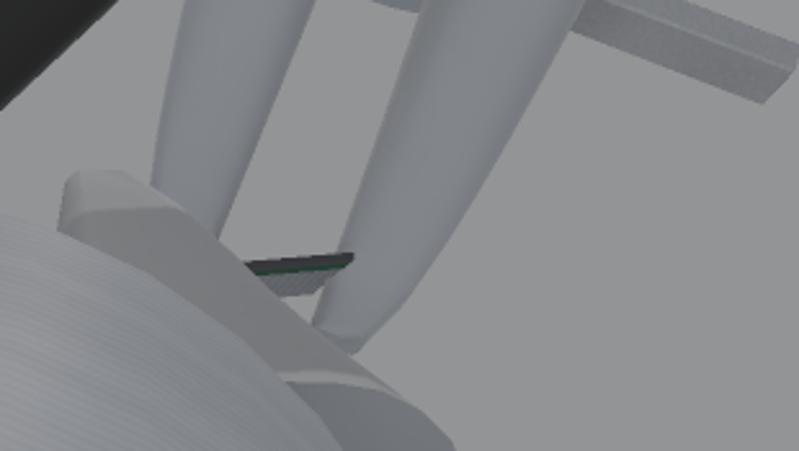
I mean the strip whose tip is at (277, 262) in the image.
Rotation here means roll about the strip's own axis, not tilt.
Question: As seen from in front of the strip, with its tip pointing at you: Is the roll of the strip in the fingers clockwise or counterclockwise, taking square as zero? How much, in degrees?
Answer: 27° counterclockwise
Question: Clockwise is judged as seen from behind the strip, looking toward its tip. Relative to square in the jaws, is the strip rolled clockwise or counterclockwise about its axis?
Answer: Clockwise
